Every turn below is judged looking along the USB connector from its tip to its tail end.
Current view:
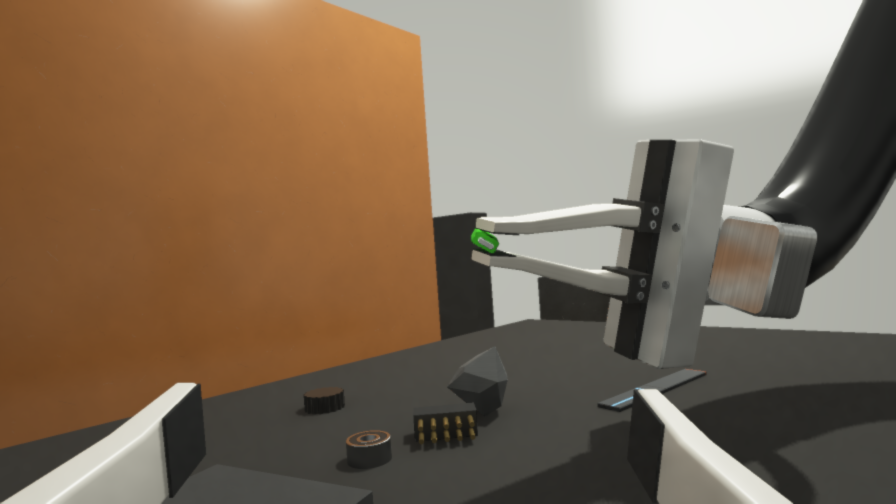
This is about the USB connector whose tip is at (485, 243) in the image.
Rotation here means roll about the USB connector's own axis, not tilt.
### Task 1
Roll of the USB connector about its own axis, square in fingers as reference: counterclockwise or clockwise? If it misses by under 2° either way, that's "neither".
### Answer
clockwise
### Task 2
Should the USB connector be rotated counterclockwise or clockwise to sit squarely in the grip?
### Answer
counterclockwise
